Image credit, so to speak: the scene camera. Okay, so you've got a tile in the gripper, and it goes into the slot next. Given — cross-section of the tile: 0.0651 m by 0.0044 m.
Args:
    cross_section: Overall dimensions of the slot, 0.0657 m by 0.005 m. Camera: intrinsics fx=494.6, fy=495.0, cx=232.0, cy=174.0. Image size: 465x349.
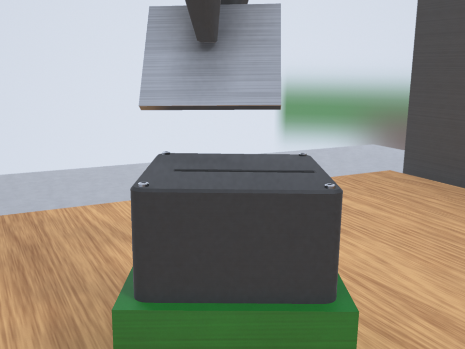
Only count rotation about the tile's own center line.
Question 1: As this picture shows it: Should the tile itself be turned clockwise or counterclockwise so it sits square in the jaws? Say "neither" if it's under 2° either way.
Counterclockwise
